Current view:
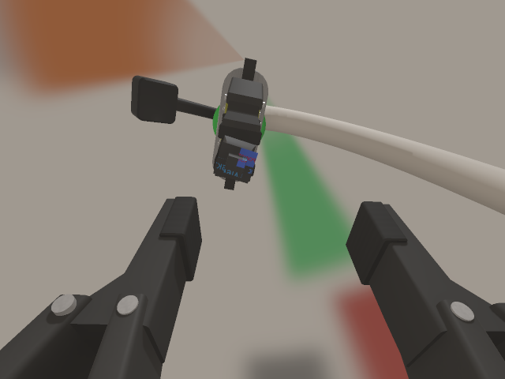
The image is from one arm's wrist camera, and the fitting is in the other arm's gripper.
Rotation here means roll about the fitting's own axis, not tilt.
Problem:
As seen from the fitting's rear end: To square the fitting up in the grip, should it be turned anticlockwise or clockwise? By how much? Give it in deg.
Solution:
7° clockwise
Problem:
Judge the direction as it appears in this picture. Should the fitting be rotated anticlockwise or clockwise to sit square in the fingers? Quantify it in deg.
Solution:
7° anticlockwise
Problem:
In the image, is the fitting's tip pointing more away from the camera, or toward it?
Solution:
Toward
